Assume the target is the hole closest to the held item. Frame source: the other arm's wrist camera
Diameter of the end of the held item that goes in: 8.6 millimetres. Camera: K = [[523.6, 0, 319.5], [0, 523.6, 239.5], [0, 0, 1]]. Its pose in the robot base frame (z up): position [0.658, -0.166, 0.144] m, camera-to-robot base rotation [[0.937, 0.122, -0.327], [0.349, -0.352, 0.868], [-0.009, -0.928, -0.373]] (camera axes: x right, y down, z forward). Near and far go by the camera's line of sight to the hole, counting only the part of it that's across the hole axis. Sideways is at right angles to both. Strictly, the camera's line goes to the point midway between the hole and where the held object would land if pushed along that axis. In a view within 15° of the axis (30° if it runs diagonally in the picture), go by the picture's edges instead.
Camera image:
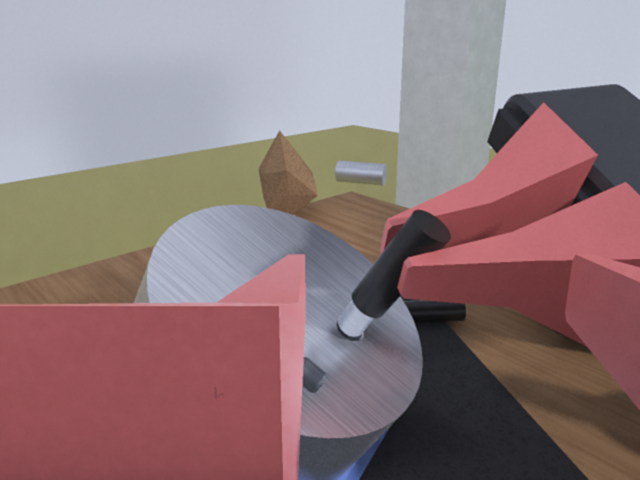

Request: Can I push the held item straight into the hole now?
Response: No. Tilt the held item's back end 2 degrees to the left, pivoting on its tip. Move the held item 0.8 mm to the right and 2.6 mm away from the viewer. Then push it straight in.

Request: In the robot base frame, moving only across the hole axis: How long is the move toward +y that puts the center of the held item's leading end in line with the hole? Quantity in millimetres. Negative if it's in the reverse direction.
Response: 2.5

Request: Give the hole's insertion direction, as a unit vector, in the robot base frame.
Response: [-0.50, 0.07, -0.87]

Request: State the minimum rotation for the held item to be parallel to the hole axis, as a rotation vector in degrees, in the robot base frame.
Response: [0, -2, 0]
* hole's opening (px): [350, 329]
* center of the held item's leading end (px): [349, 325]
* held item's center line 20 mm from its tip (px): [384, 283]
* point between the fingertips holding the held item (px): [392, 258]
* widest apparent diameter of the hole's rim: 28 px
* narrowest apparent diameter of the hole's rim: 18 px
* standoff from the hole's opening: 3.0 mm
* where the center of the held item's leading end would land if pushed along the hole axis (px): [345, 331]
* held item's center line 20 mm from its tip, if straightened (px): [381, 281]
